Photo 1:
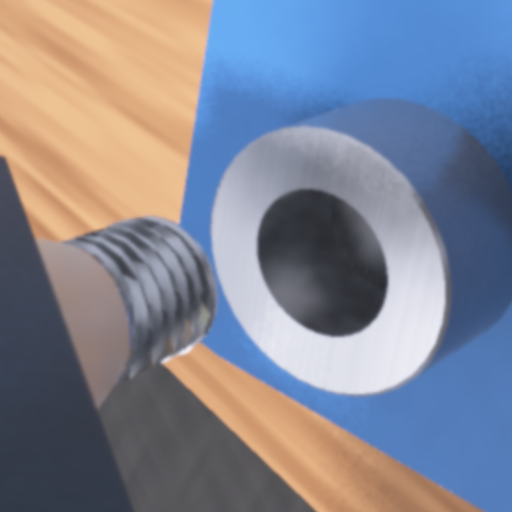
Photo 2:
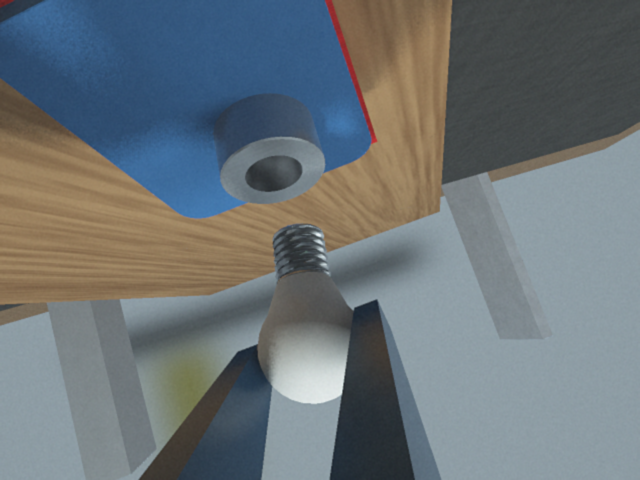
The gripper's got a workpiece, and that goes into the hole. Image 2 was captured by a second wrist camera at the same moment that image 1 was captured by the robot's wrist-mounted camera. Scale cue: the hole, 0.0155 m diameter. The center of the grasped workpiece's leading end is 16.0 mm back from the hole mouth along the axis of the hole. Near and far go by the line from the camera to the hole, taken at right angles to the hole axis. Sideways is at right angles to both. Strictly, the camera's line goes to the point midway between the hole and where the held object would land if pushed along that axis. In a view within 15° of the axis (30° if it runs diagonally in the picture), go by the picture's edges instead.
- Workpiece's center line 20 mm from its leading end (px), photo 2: [307, 306]
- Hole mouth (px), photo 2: [274, 174]
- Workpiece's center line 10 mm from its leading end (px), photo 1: [96, 308]
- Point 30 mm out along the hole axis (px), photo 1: [120, 360]
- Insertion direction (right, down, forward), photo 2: [-0.24, -0.86, 0.45]
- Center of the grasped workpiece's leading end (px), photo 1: [161, 282]

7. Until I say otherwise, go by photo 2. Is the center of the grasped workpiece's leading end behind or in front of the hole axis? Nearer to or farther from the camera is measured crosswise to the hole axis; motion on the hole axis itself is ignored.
Behind
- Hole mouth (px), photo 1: [319, 263]

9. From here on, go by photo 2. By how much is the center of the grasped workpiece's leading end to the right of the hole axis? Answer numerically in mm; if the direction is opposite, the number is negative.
+2.3

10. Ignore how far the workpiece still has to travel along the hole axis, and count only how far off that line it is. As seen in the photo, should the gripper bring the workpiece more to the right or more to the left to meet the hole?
It should bring it more to the left.
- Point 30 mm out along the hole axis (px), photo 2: [297, 275]

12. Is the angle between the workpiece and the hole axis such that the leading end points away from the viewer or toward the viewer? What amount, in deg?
Away, 1°

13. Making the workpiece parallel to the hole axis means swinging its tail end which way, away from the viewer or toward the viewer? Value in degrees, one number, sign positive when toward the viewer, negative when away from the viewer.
-1
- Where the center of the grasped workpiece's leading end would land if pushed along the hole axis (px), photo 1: [260, 239]

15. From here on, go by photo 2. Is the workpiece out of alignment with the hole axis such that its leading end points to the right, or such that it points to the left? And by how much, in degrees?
Right, 5°

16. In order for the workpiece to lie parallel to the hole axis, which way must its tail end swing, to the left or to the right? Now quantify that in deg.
Right, 5°
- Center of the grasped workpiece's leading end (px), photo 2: [297, 236]
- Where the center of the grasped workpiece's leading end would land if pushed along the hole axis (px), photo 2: [285, 187]

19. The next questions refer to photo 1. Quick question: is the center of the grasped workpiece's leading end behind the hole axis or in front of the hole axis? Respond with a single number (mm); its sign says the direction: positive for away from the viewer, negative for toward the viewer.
+5.5

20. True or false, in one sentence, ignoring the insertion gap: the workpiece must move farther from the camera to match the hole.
False, it must not move farther from the camera.

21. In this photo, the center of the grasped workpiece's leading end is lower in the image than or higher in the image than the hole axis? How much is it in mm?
Higher, 4.7 mm
